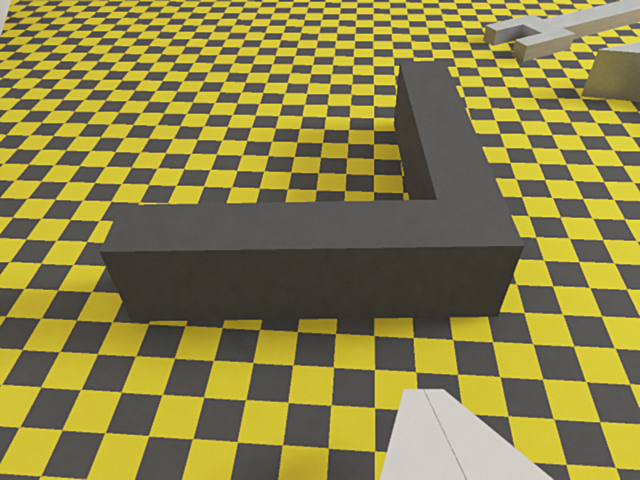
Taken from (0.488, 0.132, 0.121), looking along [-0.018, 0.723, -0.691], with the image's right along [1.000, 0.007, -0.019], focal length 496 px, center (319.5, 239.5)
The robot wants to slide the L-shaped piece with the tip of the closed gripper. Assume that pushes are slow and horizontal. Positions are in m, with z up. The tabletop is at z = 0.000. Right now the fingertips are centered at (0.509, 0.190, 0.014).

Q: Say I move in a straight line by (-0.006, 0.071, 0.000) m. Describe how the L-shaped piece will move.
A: It slides along with almost no turn.
